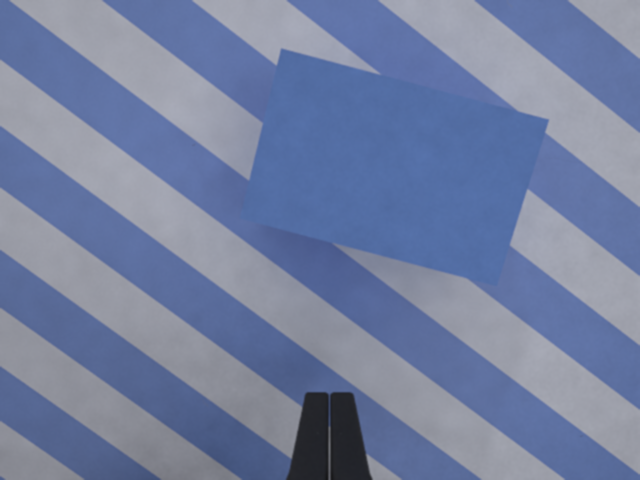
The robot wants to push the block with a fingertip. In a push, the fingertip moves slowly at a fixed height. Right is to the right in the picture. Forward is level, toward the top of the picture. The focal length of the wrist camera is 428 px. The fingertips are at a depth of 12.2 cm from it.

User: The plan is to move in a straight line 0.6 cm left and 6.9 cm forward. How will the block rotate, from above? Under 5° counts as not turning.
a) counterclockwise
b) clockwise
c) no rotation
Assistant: b

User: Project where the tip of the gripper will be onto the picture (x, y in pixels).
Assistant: (308, 167)

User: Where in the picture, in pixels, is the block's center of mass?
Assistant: (383, 173)
